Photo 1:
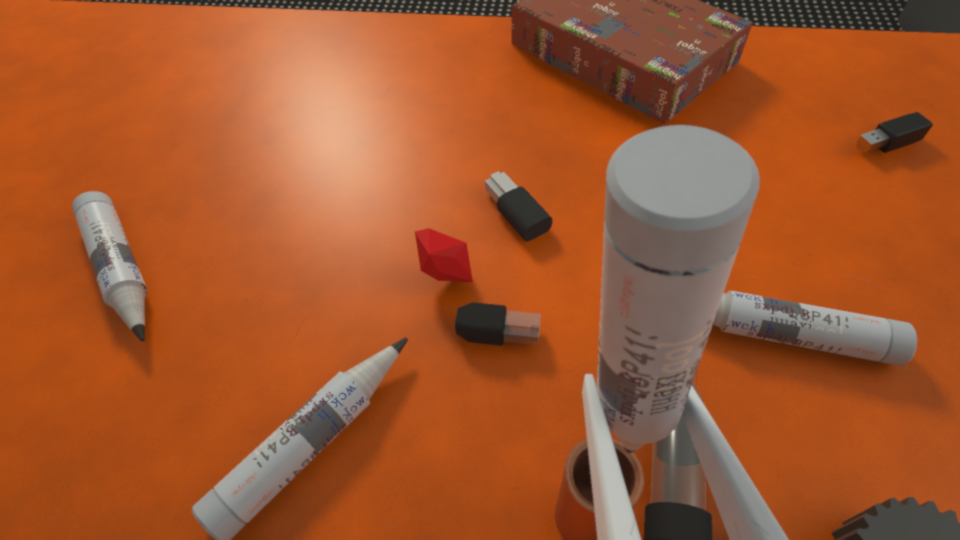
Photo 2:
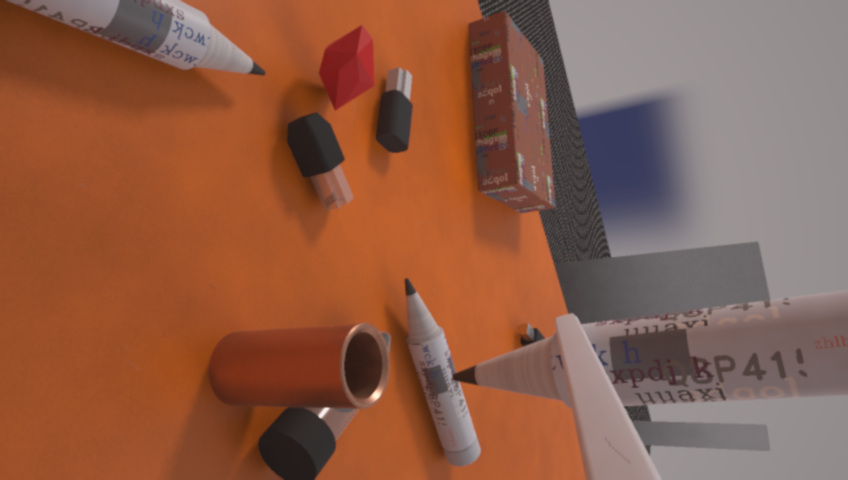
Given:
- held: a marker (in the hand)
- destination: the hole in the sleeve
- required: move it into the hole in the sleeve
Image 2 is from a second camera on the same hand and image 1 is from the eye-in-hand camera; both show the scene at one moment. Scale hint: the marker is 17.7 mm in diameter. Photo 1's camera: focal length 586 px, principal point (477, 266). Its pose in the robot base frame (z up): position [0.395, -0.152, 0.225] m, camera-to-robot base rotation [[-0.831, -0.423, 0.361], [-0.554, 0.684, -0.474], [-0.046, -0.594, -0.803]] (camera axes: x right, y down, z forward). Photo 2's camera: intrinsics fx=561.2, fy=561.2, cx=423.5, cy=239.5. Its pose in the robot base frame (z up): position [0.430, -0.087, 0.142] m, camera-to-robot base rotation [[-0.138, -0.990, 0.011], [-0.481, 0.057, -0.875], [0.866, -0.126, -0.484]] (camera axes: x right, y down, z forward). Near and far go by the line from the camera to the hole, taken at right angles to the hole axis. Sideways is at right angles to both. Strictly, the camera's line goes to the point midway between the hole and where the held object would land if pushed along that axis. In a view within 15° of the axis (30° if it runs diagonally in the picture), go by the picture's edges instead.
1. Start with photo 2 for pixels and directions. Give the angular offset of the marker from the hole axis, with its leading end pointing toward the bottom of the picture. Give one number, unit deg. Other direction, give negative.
4

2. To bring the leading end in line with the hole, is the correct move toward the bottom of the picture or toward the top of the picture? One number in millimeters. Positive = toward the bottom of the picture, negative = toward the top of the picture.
-3.4

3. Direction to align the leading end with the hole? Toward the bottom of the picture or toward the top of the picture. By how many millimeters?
3.4 mm up

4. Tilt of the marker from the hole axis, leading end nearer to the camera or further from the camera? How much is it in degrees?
4° further

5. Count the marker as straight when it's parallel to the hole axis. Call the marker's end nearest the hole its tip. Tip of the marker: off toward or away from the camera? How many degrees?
Away, 4°

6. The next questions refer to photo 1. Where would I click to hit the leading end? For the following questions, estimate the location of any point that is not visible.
(629, 449)

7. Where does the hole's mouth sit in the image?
(604, 473)

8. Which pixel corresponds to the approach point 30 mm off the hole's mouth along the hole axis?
(619, 436)

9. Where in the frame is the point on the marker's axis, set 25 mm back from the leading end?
(636, 411)

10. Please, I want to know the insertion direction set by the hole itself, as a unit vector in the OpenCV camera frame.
[0.05, 0.59, 0.80]

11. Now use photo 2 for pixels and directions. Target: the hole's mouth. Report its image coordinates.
(367, 365)

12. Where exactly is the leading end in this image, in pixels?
(454, 377)

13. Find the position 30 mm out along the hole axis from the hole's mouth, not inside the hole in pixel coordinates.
(466, 362)

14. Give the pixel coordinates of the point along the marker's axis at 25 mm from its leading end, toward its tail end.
(548, 368)

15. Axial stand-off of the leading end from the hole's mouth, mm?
26.2 mm

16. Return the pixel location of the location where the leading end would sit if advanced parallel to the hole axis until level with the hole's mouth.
(368, 377)

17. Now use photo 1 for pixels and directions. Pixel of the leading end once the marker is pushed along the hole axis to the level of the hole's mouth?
(614, 480)

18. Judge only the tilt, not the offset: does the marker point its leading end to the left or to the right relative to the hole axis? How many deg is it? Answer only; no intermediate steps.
5° right
